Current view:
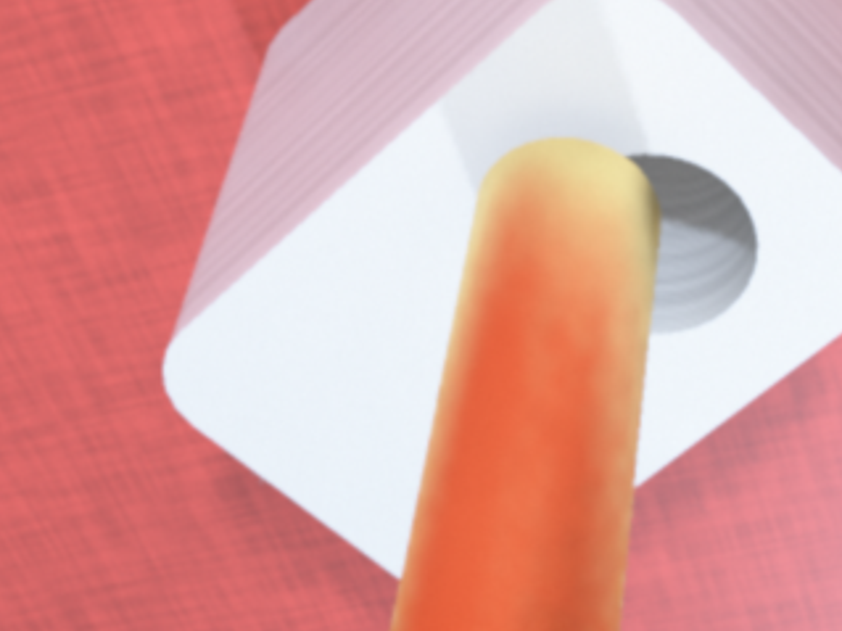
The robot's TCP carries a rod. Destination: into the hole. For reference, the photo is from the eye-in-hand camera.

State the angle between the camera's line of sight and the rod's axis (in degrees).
35°
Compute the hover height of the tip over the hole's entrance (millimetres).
2.7 mm
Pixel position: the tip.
(568, 216)
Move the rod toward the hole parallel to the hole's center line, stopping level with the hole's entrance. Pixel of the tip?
(570, 200)
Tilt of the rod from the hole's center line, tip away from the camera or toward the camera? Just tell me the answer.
Toward
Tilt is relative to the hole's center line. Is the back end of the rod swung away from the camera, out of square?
Yes
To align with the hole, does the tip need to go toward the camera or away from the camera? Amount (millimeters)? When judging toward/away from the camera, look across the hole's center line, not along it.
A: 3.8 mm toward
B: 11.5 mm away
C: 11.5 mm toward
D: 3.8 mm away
D
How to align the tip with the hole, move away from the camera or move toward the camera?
Away
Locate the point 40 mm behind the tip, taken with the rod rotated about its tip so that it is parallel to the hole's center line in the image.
(531, 500)
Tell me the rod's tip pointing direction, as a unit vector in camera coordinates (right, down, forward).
[0.02, -0.70, 0.71]
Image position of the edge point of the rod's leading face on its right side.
(660, 228)
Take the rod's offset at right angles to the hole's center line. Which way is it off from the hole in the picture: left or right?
Left
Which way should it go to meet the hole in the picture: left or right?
Right
